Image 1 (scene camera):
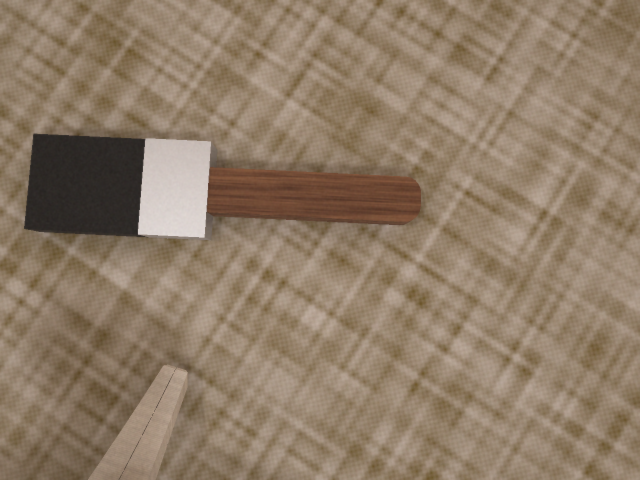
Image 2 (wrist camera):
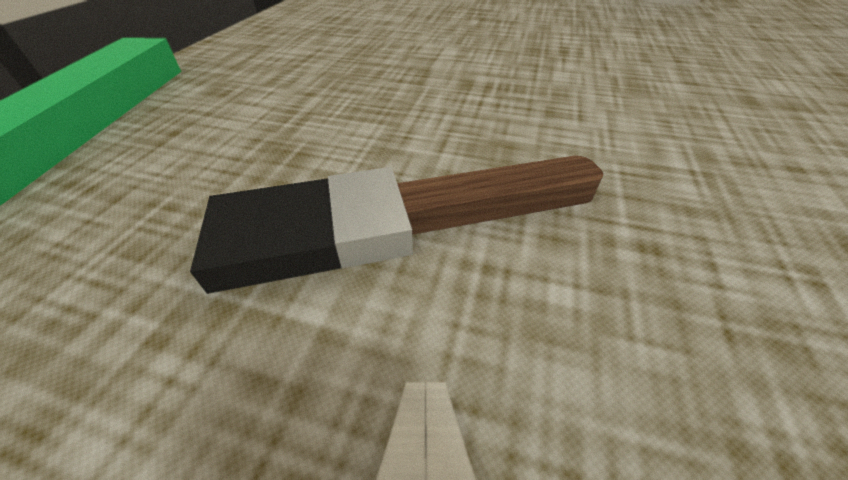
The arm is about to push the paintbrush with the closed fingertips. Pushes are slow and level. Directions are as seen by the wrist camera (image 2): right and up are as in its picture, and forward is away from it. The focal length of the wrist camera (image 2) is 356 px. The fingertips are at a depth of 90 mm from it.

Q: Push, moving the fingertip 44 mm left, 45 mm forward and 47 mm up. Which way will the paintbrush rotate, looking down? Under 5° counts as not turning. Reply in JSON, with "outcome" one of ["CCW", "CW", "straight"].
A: {"outcome": "CW"}
